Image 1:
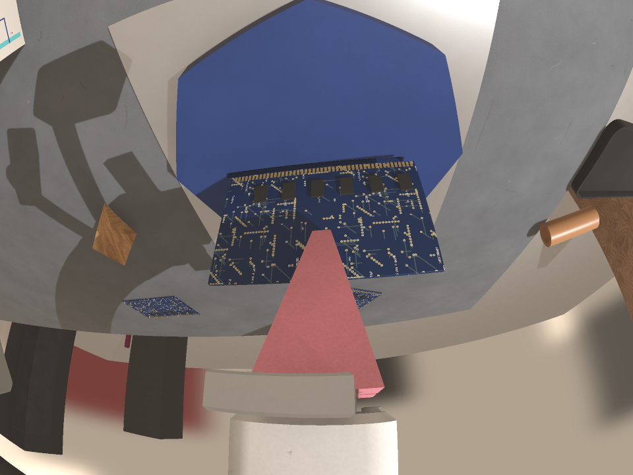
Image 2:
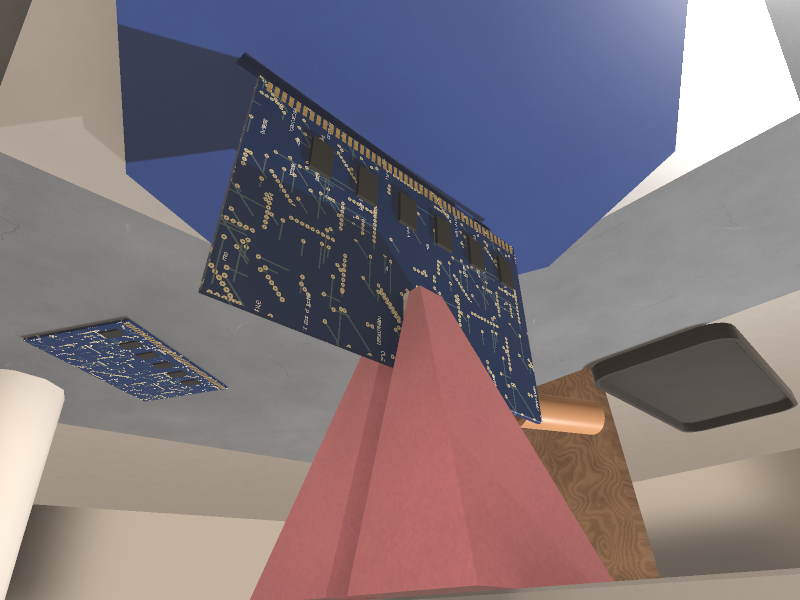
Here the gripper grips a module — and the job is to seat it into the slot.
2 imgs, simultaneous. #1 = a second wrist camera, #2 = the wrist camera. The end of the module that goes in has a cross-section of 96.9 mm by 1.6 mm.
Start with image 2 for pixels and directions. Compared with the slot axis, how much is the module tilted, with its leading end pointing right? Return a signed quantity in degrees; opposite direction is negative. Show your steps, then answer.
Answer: Leading end at (408, 178)
30 mm back along its center line: (409, 258)
If it were straight, that would be at (415, 260)
The difference has a component of 6.7 px left
At about 3.83 px/mm, that's 6.7 / 3.83 = 1.7 mm
Its back end leans asin(1.7 / 30) = 3° that way, so its leading end points right
Answer: 3

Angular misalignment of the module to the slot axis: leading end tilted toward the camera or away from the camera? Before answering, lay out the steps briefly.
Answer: If it were straight, the module would be seen about 45° from end-on
It's seen about 42° from end-on
Its back end leans 45 - 42 = 3° toward the camera, so its leading end points away from the camera
Answer: away

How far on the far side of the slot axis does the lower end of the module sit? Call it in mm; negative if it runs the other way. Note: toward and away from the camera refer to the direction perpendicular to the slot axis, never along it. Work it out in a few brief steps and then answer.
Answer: Image 2: leading end at (408, 178), slot at (388, 163)
Image 1: leading end at (320, 168), slot at (314, 166)
Let g be the gap along the axis, d the offset away from image 2's camera, and s the offset to the right in image 2
s ≈ 5.5 mm
In image 2 it looks 4.5 mm out along the axis: 0.68 g + 0.73 d - 0.02 s = 4.5
In image 1 it looks 3.1 mm across the axis (right is positive): 0.75 d + 0.66 s = 3.1
Solving: g = 7.5 mm, d = -0.7 mm
Answer: -0.7

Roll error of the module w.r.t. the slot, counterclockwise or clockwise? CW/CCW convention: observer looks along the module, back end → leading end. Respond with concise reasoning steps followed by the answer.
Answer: Across its leading end, its midline runs from (267, 83) to (507, 245)
Matched to the slot, that would run from (274, 74) to (500, 249)
So it's rolled about 4° counterclockwise
Answer: counterclockwise
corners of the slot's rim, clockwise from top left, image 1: (225, 174), (402, 157), (401, 162), (227, 179)
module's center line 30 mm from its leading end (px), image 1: (321, 213)
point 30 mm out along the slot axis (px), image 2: (393, 241)
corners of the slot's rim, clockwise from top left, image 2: (245, 53), (489, 229), (481, 234), (237, 65)
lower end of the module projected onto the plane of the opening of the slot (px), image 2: (406, 160)
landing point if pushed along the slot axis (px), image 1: (319, 159)
